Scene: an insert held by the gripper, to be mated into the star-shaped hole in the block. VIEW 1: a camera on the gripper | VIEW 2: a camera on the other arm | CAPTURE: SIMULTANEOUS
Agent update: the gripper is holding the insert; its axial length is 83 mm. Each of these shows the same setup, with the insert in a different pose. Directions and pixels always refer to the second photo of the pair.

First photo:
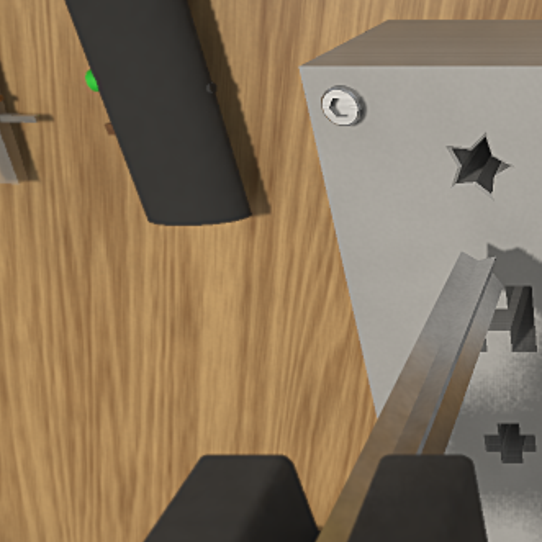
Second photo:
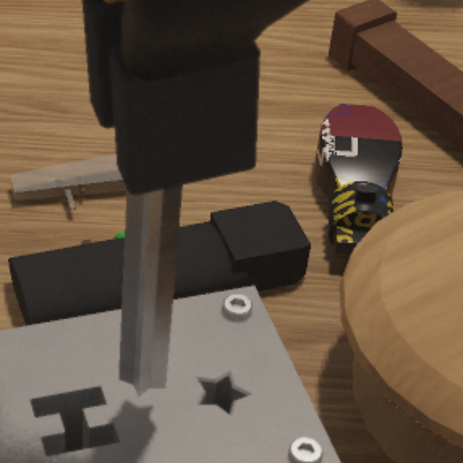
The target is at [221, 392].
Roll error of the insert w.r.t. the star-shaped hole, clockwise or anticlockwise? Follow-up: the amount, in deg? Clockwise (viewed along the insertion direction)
Clockwise, 28°
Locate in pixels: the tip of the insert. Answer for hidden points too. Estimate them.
[143, 380]
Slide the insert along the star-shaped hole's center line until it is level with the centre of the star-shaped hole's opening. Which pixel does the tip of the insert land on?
[141, 405]

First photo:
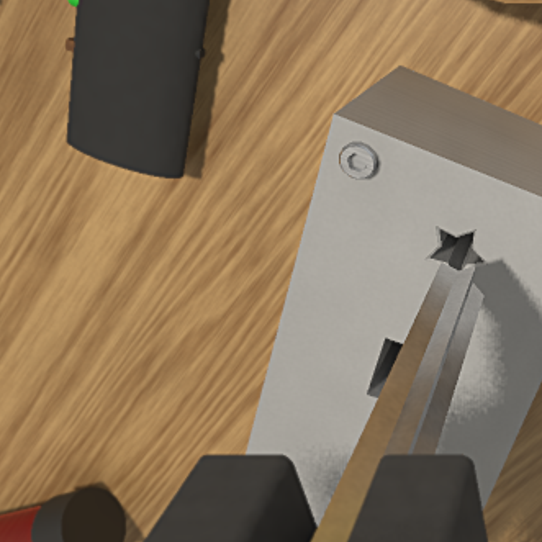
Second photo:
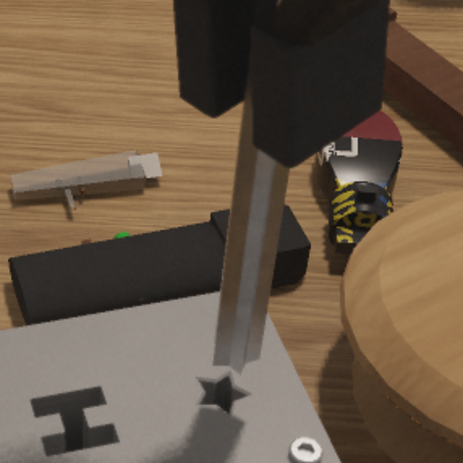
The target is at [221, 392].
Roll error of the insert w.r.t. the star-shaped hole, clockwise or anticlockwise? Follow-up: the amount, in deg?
Clockwise, 3°
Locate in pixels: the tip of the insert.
[233, 358]
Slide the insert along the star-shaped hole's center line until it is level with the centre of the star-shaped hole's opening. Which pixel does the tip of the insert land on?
[227, 400]

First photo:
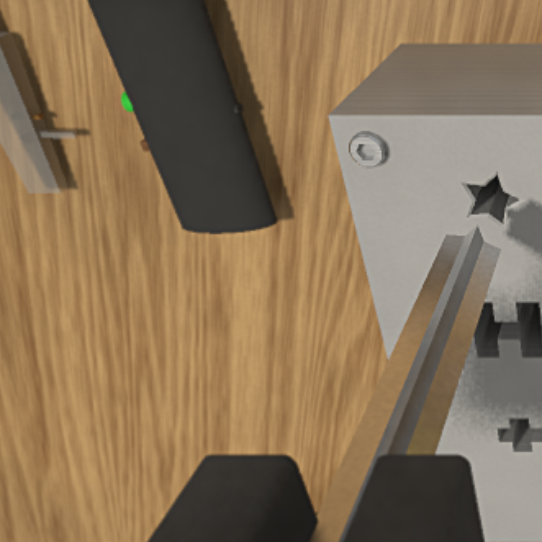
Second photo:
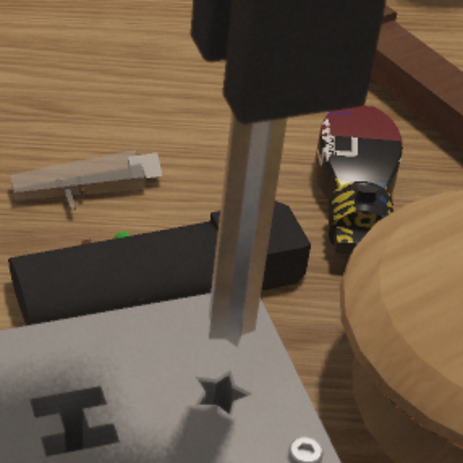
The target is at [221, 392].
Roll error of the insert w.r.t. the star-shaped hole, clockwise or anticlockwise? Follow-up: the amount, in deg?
0°
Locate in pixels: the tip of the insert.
[229, 330]
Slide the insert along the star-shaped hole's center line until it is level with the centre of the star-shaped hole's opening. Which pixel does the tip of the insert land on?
[221, 392]
